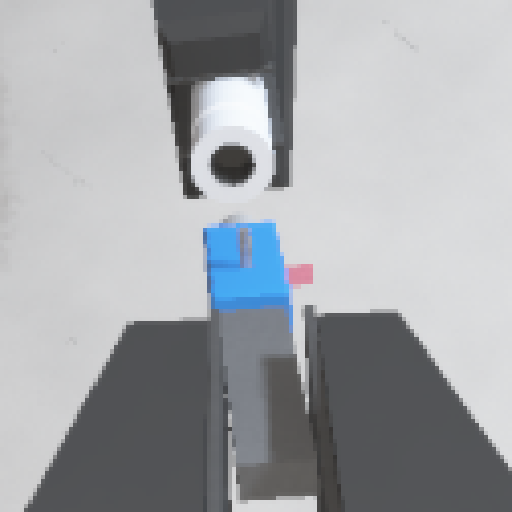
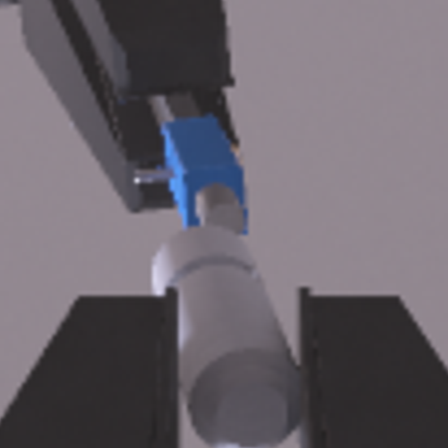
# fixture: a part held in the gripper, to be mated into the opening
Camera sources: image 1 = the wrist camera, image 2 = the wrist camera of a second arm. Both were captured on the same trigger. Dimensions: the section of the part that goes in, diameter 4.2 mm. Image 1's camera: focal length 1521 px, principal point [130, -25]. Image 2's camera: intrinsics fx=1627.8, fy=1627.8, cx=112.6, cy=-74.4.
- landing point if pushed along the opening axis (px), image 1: [236, 195]
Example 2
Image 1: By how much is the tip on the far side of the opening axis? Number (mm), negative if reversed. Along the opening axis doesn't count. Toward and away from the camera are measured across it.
3.6
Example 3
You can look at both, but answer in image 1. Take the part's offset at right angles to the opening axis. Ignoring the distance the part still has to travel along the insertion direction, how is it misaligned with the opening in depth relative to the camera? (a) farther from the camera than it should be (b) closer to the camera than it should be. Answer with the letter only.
a
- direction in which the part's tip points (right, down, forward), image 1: [0.00, -0.25, 0.97]
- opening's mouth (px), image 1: [232, 165]
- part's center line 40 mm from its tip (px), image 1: [271, 436]
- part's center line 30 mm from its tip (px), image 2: [179, 120]
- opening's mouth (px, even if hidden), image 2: [202, 271]
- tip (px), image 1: [238, 231]
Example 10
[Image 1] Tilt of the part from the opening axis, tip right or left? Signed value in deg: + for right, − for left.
-2
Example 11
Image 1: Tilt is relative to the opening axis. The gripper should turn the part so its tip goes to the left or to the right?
So the tip goes to the right.
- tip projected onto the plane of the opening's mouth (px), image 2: [242, 268]
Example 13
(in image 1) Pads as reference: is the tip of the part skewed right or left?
left
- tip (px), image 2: [224, 223]
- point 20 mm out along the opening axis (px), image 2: [172, 182]
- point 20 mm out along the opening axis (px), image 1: [236, 242]
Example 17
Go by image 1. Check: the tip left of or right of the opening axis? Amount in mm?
right, 0.2 mm
